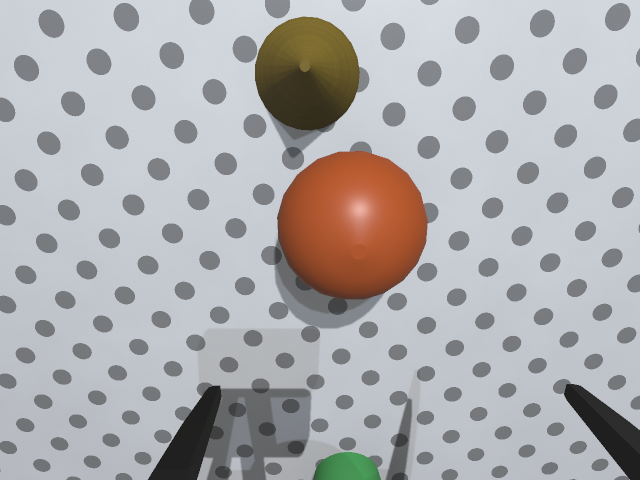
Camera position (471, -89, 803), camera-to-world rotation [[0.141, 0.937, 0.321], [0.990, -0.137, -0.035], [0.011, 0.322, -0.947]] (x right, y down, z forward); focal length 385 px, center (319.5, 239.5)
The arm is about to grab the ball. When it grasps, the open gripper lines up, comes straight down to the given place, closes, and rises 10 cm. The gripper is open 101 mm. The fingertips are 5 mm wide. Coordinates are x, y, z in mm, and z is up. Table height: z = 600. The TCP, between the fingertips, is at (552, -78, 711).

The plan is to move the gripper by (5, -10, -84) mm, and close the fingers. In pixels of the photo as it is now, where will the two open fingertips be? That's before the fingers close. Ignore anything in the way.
(243, 286) and (443, 285)

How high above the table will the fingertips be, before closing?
27 mm

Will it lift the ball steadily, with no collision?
No.
